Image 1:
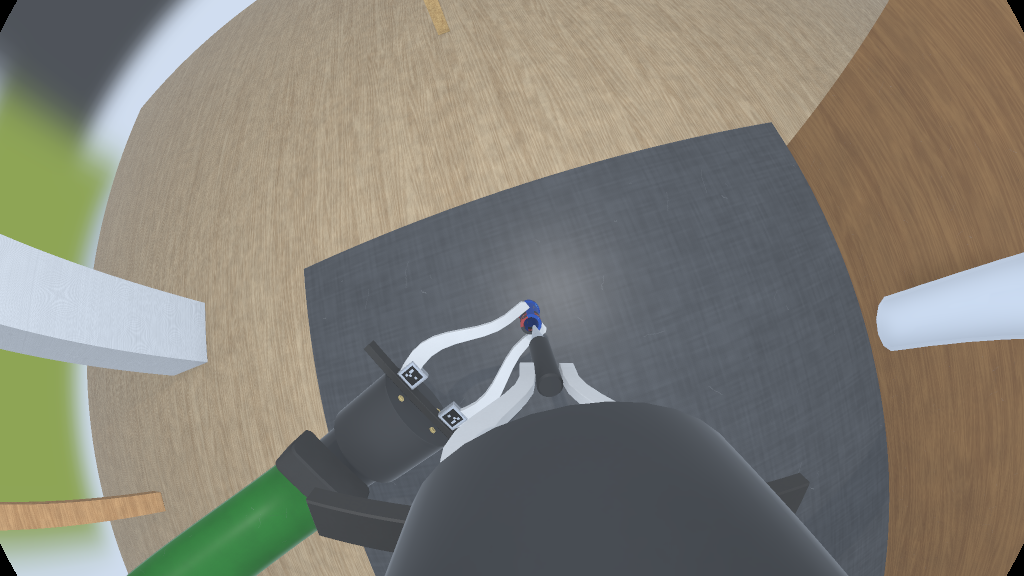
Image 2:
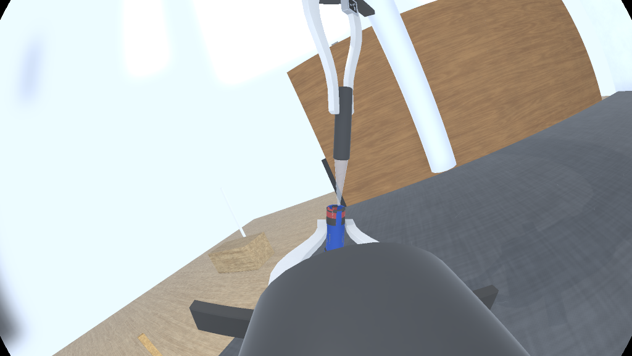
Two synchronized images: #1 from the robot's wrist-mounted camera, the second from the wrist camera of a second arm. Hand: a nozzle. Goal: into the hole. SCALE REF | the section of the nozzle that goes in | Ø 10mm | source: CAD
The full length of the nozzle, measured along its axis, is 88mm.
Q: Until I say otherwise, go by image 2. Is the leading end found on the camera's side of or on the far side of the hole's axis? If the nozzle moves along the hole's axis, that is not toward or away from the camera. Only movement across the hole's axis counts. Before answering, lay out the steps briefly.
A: Image 2: leading end at [338, 205], hole at [335, 207]
Image 1: leading end at [534, 326], hole at [531, 324]
Let g be the gap along the axis, d the offset away from image 2's camera, and s the offset to the right in image 2
s ≈ 1.9 mm
In image 2 it looks 1.7 mm out along the axis: 0.94 g + 0.35 d = 1.7
In image 1 it looks 1.8 mm across the axis (right is positive): 0.93 d + 0.38 s = 1.8
Solving: g = 1.4 mm, d = 1.2 mm
Answer: Far side
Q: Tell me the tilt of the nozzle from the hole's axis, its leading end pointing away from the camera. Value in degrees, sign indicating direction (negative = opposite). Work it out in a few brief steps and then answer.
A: If it were straight, the nozzle would be seen about 70° from end-on
It's seen about 70° from end-on
Its tail end leans 70 - 70 = 0°
Answer: 0
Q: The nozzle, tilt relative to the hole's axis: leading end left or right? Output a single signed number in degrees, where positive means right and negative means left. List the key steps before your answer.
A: Leading end at [338, 205]
50 mm back along its center line: [342, 139]
If it were straight, that would be at [339, 139]
The difference has a component of 2.9 px right
At about 1.38 px/mm, that's 2.9 / 1.38 = 2.1 mm
Its tail end leans asin(2.1 / 50) = 2° that way, so its leading end points left
Answer: -2
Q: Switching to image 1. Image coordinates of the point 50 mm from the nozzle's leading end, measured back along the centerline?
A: [541, 354]
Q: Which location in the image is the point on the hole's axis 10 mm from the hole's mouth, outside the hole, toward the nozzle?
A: [531, 328]
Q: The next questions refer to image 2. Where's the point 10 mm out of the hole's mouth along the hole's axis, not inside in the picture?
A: [336, 195]
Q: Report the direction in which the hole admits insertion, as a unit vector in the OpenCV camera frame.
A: [0.01, 0.98, 0.22]
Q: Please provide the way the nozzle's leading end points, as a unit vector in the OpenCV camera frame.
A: [-0.03, 0.97, 0.22]
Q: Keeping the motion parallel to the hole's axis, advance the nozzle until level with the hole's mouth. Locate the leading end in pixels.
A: [338, 207]
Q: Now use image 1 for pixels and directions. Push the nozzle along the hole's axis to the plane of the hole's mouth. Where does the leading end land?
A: [534, 325]
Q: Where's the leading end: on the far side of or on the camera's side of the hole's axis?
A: Far side
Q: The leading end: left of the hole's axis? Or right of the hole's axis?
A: Right
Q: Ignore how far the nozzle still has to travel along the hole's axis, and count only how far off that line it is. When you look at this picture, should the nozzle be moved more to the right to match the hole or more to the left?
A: left
